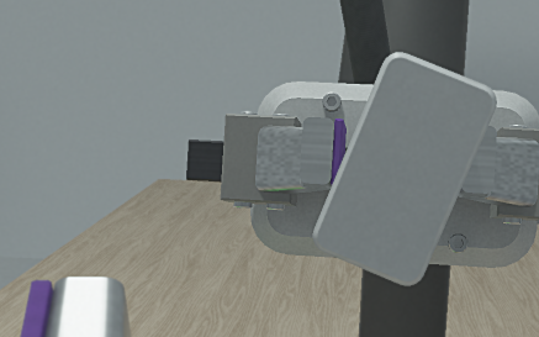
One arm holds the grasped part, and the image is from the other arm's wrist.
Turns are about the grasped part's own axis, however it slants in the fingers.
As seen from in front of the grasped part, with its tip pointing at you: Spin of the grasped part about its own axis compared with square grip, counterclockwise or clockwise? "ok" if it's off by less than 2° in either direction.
clockwise

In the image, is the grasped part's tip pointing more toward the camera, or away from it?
toward

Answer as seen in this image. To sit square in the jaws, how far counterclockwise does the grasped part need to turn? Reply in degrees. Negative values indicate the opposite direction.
19.3
